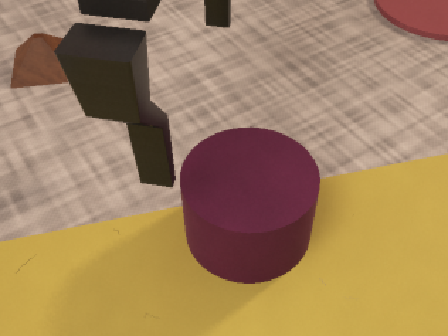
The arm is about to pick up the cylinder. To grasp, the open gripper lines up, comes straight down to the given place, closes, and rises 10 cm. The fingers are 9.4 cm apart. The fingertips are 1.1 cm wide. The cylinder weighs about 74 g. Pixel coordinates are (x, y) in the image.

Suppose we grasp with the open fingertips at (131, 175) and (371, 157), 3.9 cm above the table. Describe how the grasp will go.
The fingers miss it, and close on air.
